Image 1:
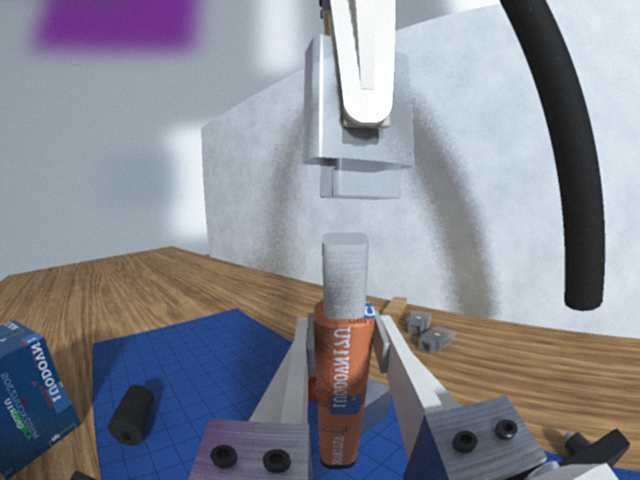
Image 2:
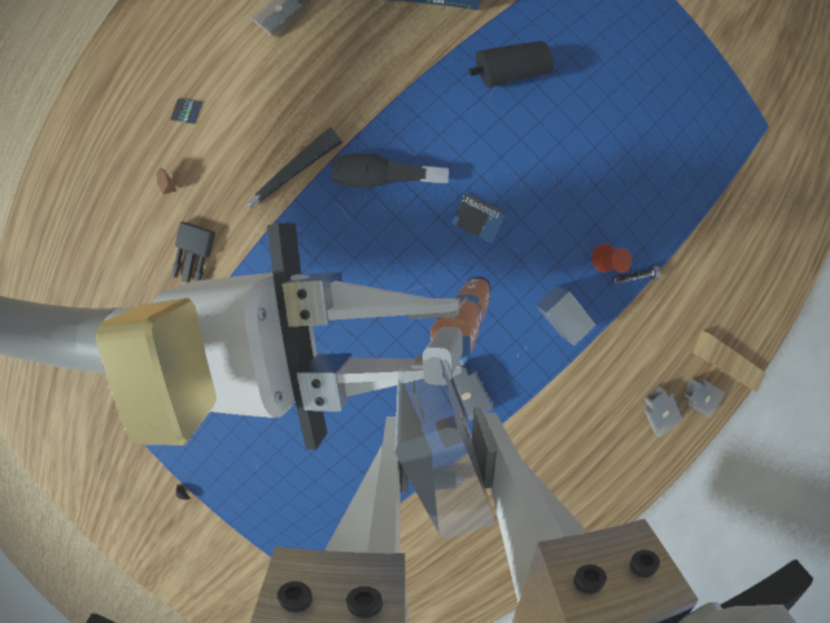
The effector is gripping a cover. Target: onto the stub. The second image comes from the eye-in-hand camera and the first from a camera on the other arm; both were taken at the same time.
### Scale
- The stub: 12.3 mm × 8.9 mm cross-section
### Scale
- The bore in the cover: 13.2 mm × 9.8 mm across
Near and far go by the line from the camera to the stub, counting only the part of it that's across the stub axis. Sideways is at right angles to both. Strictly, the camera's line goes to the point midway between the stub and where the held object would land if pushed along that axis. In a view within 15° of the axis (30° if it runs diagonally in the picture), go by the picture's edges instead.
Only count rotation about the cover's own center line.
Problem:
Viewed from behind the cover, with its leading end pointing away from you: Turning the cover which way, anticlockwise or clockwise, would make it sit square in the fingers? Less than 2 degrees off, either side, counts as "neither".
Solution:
clockwise

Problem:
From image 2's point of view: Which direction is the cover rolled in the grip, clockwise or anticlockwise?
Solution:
anticlockwise
